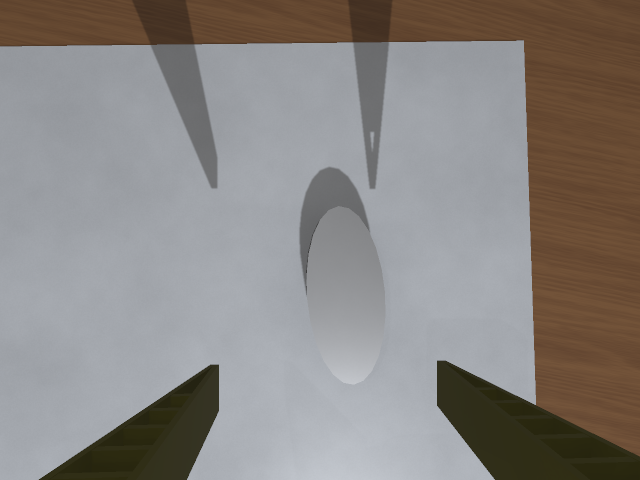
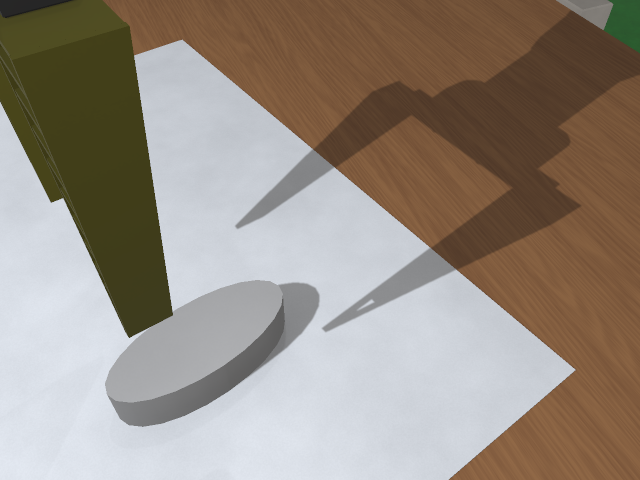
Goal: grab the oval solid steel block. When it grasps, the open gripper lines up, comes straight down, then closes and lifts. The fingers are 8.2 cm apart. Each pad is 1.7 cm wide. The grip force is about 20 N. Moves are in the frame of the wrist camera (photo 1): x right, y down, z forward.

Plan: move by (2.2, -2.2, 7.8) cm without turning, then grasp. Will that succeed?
Yes.

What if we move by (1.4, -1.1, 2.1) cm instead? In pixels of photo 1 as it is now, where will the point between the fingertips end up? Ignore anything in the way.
(361, 341)

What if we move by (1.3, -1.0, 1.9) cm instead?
(358, 343)

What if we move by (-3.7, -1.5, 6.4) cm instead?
(257, 312)

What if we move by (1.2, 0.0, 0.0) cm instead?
(360, 385)
